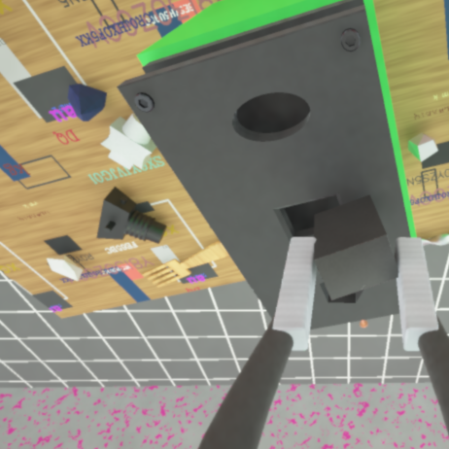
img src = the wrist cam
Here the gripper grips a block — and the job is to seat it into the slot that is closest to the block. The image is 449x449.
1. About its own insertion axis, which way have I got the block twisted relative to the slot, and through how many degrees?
Counterclockwise, through 3 degrees.
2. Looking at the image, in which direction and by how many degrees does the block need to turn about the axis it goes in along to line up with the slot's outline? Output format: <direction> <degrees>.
clockwise 3
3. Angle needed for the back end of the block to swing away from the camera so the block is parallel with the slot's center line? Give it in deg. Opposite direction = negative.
16
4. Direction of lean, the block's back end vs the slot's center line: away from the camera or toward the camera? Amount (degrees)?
Toward, 16 degrees
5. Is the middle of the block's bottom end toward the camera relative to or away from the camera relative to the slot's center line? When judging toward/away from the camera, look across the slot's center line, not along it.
Toward
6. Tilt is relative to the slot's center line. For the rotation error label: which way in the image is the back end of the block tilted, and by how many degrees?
Right, 3°
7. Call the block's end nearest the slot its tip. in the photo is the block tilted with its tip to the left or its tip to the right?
left
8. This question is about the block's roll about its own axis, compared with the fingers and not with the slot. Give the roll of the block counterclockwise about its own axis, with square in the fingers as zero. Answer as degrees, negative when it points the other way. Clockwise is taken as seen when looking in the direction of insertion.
19
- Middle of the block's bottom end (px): (348, 221)
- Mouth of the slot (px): (313, 220)
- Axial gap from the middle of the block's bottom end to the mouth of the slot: 4.3 mm
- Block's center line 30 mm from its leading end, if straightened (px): (349, 281)
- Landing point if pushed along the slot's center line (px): (348, 214)
